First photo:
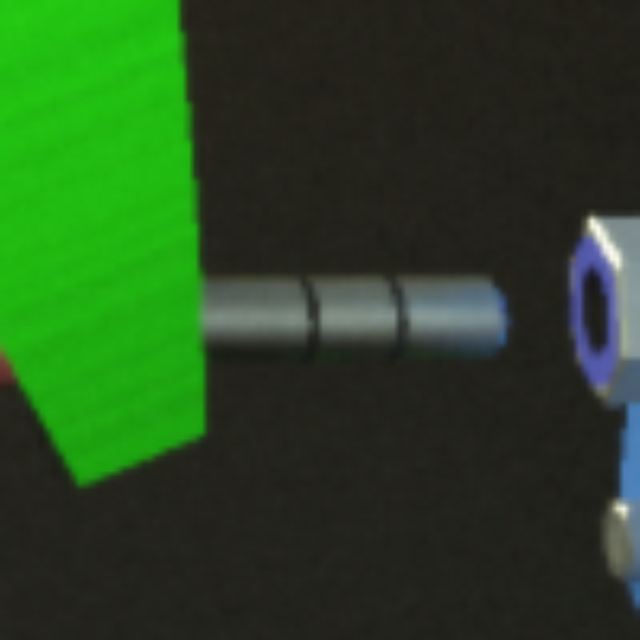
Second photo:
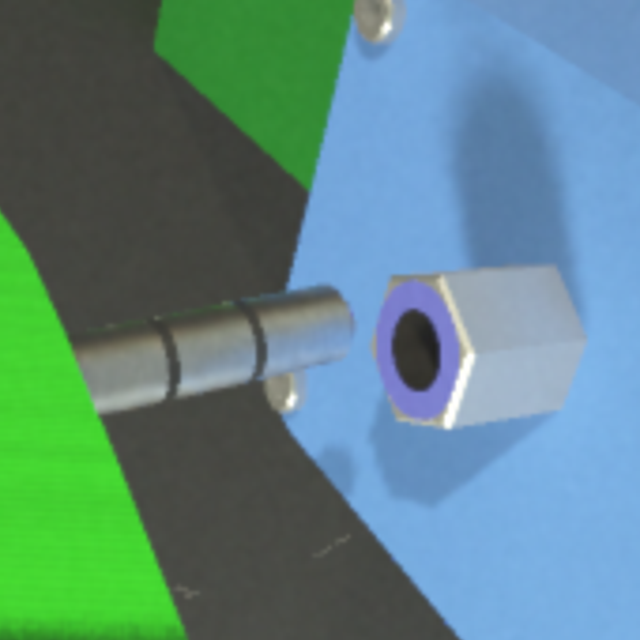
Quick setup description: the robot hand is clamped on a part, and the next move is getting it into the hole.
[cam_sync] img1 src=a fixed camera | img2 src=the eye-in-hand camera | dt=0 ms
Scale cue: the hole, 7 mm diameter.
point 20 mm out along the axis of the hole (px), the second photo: [205, 374]
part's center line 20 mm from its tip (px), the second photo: [118, 367]
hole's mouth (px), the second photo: [416, 350]
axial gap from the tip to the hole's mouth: 7 mm
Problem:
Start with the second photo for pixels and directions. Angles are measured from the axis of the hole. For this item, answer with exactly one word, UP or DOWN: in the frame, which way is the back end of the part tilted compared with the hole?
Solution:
DOWN
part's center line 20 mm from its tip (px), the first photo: [265, 320]
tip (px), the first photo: [496, 318]
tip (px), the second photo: [339, 320]
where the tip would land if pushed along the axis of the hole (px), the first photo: [583, 315]
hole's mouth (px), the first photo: [595, 310]
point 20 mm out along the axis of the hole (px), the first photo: [356, 318]
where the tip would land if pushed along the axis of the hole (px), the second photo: [412, 313]
